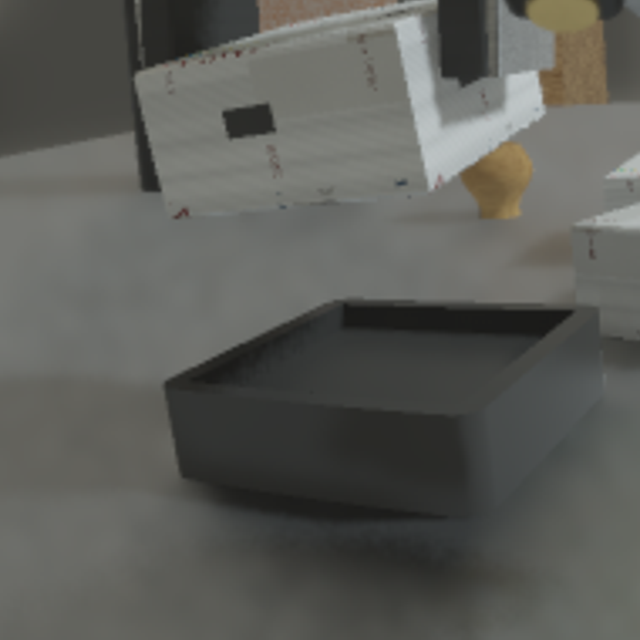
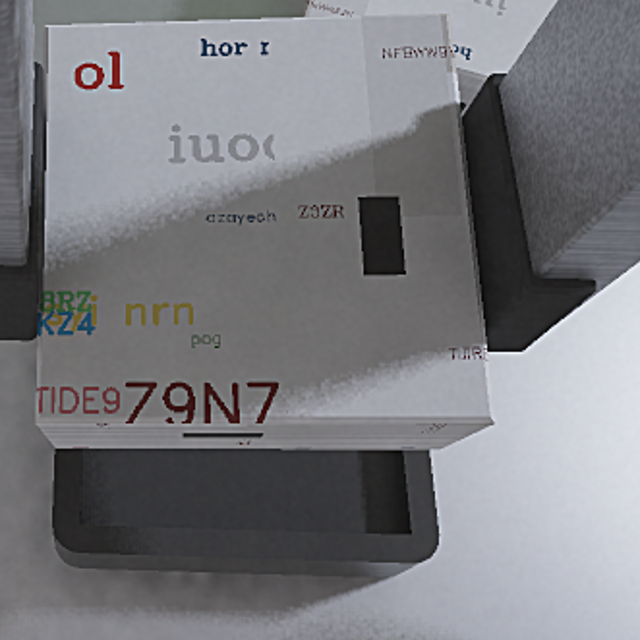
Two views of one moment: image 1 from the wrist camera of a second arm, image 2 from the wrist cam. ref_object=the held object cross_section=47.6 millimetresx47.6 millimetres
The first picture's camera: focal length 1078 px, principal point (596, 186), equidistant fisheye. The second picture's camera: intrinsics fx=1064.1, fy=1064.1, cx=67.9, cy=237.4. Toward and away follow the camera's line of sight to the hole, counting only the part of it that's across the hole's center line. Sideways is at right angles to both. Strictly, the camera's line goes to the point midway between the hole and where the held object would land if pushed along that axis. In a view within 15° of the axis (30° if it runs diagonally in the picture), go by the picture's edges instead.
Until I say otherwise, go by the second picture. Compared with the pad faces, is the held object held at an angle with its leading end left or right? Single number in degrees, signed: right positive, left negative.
6

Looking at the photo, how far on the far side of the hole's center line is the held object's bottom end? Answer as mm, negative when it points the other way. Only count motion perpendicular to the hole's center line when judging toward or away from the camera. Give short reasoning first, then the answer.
The second picture: leading end at (237, 267), hole at (238, 371)
The first picture: leading end at (365, 165), hole at (390, 345)
Let g be the gap along the axis, d the offset away from the second picture's camera, and s the offset to the right in the second picture
s ≈ -5.3 mm
In the second picture it looks 12.5 mm out along the axis: 0.34 g + 0.94 d + 0.04 s = 12.5
In the first picture it looks 30.0 mm out along the axis: 0.96 g + 0.17 d - 0.22 s = 30.0
Solving: g = 29.5 mm, d = 2.8 mm
Answer: 2.8

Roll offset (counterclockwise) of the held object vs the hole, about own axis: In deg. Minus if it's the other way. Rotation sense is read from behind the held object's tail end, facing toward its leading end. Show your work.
Across its leading end, its midline runs from (63, 269) to (416, 265)
Matched to the hole, that would run from (63, 267) to (417, 267)
So it's rolled about 1° counterclockwise
Answer: 1

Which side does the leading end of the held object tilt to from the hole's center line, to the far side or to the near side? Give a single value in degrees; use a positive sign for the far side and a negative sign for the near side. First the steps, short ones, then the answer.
If it were straight, the held object would be seen about 25° from end-on
It's seen about 17° from end-on
Its tail end leans 25 - 17 = 8° to the near side, so its leading end points to the far side
Answer: 8

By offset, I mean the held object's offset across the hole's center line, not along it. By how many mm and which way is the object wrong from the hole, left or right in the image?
5.3 mm left

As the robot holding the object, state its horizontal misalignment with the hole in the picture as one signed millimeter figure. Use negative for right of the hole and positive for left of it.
+5.3 mm
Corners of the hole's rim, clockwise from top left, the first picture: (186, 381), (342, 303), (576, 310), (459, 405)
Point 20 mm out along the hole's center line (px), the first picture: (377, 226)
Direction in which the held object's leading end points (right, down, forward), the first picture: [0.17, 0.95, 0.25]
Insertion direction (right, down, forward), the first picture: [0.07, 0.99, 0.15]
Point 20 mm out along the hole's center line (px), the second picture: (258, 326)
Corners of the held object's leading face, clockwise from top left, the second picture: (65, 111), (402, 103), (433, 444), (61, 444)
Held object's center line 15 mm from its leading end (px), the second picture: (246, 232)
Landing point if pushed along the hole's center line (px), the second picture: (212, 342)
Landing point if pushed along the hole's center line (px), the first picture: (383, 336)

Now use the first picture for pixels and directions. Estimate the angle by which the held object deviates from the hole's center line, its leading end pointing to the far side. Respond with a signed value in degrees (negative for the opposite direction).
4

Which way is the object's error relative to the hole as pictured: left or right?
Left

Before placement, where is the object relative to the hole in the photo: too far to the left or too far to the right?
It's too far to the left.
